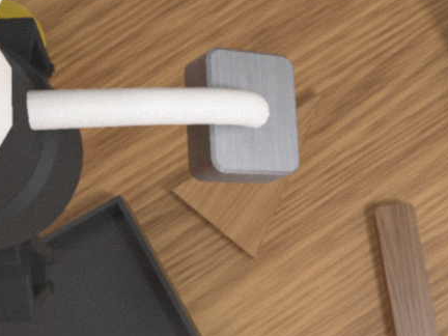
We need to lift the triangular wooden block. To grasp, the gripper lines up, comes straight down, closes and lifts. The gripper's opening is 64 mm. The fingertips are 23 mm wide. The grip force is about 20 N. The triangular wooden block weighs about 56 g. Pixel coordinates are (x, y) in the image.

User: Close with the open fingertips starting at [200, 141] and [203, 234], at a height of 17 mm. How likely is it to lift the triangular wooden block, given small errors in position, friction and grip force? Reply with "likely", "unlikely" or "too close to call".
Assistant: too close to call
